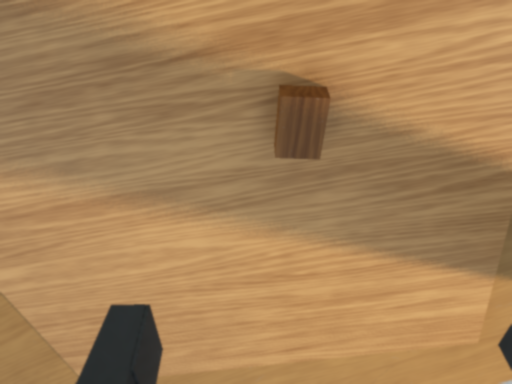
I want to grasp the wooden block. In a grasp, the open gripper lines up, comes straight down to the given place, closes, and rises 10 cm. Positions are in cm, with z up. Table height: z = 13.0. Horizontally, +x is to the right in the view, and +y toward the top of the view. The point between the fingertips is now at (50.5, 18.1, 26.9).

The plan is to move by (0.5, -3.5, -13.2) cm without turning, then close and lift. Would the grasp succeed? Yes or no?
Yes
